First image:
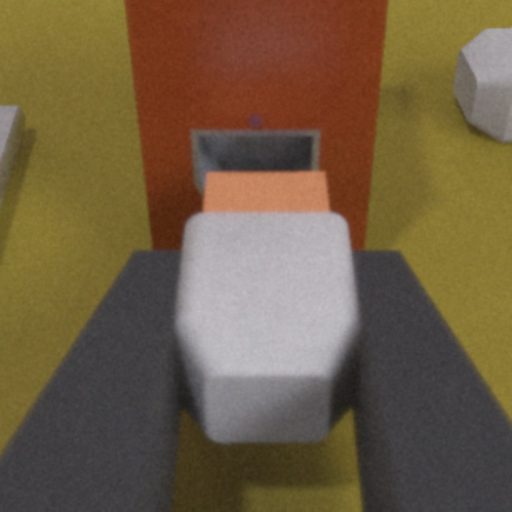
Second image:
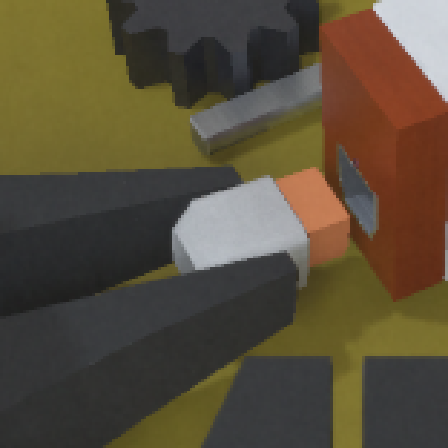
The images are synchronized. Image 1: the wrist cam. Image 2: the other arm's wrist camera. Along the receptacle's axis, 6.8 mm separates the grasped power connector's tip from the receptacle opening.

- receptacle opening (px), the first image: (255, 175)
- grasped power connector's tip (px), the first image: (266, 212)
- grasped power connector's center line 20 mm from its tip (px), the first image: (266, 311)
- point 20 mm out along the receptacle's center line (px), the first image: (254, 271)
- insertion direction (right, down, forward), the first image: [0.00, -0.57, 0.82]
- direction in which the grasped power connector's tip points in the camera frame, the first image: [-0.01, -0.52, 0.86]
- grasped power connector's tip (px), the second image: (332, 214)
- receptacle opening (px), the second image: (357, 195)
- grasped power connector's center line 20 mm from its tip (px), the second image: (249, 243)
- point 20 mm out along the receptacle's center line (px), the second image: (274, 227)
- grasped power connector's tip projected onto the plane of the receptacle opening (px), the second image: (360, 204)
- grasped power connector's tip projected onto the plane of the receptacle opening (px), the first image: (266, 182)
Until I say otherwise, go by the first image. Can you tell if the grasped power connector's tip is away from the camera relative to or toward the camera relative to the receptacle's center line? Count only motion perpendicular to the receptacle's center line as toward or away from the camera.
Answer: away
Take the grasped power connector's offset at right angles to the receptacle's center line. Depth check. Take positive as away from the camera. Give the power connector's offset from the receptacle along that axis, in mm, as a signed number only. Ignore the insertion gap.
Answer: +1.4
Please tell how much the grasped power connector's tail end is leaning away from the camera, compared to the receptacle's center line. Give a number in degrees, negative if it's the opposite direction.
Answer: -3.8
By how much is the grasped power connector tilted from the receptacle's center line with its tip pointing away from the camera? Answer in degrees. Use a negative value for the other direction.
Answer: 3.8
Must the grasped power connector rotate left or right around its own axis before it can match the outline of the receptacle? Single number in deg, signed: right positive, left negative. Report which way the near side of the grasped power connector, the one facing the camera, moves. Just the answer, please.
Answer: 0.0
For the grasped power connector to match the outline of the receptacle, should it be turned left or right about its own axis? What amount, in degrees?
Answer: 0.0 deg
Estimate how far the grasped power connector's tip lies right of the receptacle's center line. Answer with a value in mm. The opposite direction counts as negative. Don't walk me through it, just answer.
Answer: 1.6
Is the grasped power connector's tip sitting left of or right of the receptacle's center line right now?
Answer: right
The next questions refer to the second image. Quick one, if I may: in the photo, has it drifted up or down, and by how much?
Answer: Down, 2.1 mm
